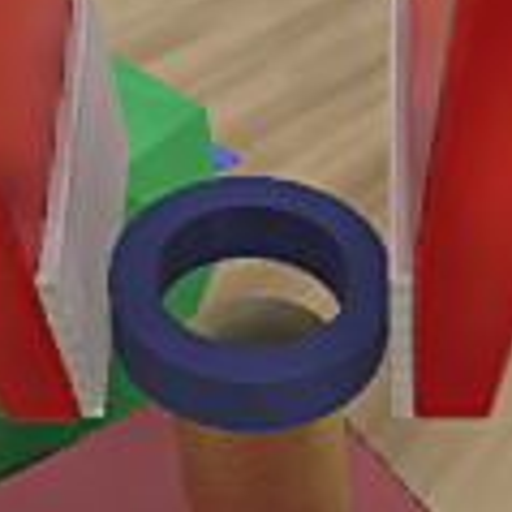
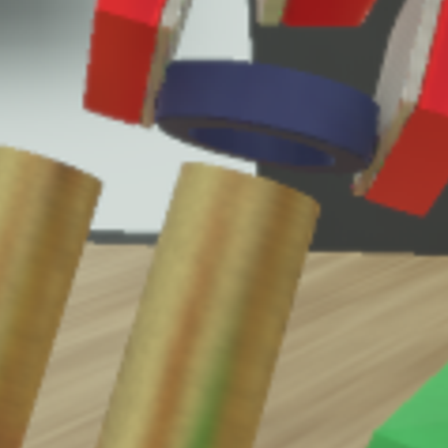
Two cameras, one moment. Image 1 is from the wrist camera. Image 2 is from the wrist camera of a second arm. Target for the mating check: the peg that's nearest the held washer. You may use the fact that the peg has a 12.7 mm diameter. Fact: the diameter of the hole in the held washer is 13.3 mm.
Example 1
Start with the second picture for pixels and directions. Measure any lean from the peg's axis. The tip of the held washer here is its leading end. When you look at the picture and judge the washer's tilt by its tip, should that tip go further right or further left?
The tip should go further left.

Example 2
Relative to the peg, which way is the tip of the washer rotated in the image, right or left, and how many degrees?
Right, 6 degrees

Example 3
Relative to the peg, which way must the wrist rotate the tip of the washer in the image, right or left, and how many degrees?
Left, 6 degrees
